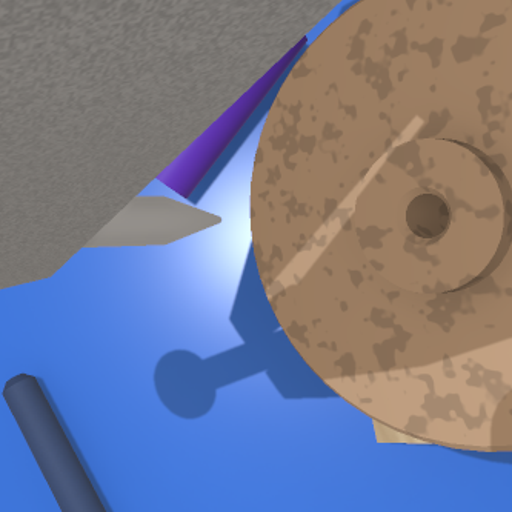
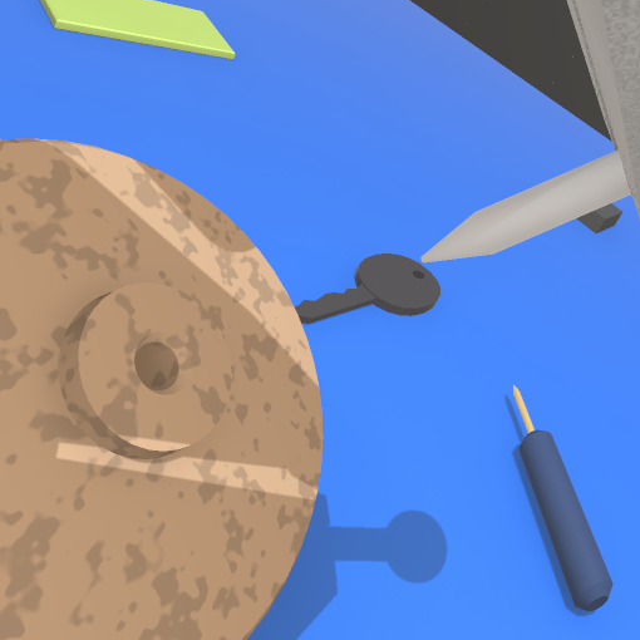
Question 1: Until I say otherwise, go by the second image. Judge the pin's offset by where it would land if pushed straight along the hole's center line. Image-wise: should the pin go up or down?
Up
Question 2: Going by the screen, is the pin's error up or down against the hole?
The error is down on the screen.
